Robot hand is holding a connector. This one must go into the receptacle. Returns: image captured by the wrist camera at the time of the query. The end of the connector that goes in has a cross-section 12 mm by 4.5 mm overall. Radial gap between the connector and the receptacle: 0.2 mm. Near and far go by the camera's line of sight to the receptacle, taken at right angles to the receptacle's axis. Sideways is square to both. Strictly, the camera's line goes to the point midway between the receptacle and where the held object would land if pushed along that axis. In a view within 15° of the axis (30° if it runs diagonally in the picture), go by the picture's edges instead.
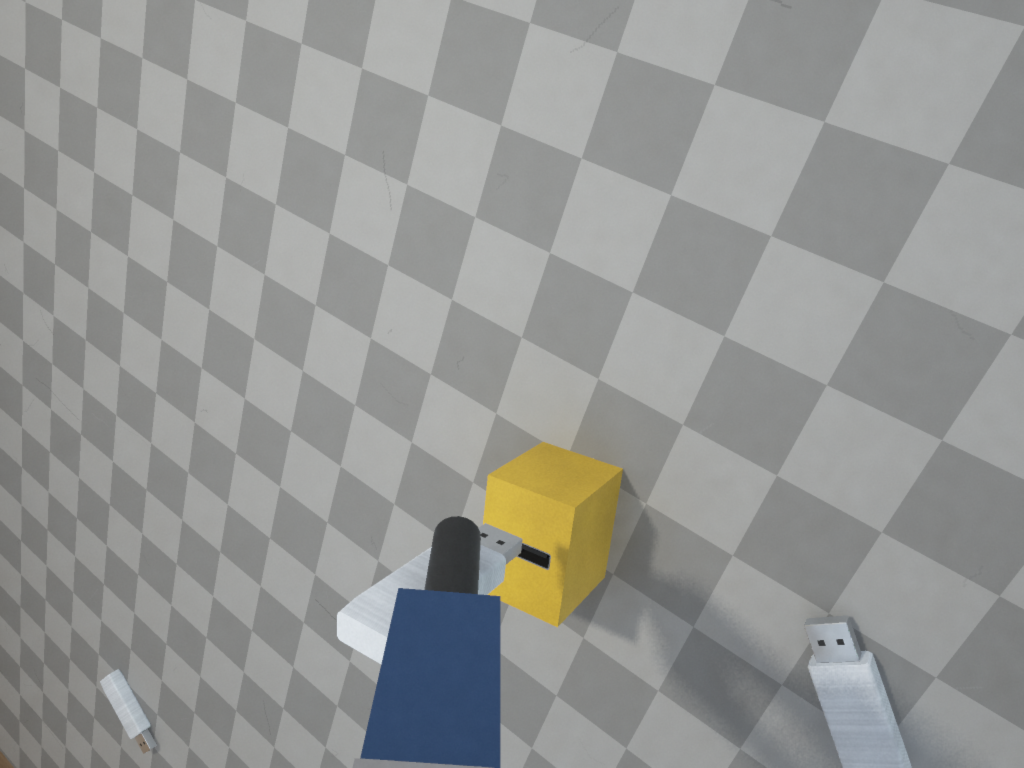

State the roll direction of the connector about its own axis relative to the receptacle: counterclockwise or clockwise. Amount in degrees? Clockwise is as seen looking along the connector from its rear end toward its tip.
0°
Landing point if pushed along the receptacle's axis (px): [547, 504]
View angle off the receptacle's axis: 40°
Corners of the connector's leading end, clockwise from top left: [485, 522], [523, 538], [521, 553], [483, 536]
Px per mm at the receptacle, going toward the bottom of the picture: 3.3
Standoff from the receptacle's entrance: 24.5 mm
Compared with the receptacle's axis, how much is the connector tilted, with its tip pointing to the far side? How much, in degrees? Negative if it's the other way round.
-1
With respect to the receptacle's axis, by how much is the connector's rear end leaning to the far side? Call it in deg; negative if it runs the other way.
1
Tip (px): [503, 537]
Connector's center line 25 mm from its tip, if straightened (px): [447, 579]
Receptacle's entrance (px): [531, 554]
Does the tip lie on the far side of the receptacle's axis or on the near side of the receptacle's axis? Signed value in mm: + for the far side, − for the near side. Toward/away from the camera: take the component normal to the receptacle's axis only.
-16.6
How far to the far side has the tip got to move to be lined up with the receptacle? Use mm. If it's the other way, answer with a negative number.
16.6
